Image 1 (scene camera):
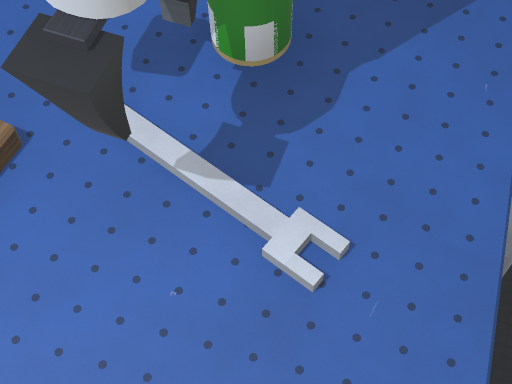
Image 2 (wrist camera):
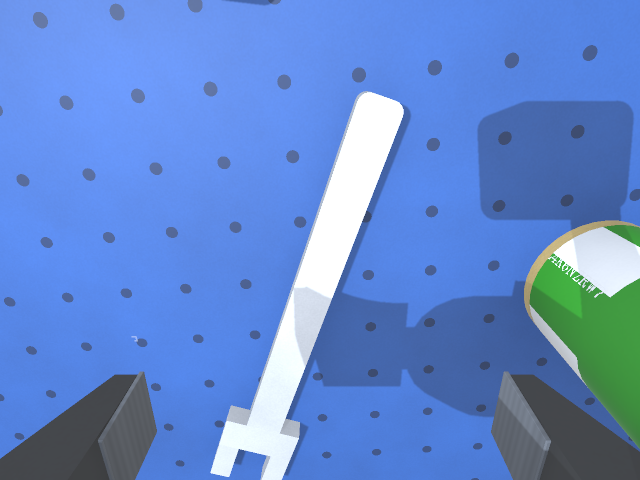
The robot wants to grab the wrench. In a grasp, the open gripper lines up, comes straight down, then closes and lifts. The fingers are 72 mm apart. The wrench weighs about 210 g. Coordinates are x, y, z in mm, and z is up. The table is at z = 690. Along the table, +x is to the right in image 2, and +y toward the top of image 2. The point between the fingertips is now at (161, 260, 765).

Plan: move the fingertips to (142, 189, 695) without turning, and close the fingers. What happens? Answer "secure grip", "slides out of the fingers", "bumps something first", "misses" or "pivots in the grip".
secure grip

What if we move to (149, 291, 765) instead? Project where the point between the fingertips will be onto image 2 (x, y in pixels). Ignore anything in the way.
(256, 269)

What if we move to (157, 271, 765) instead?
(304, 355)

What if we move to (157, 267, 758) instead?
(308, 351)

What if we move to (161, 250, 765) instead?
(323, 436)

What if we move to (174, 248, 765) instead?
(381, 443)

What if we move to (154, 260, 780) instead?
(283, 465)

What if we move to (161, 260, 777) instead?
(323, 453)
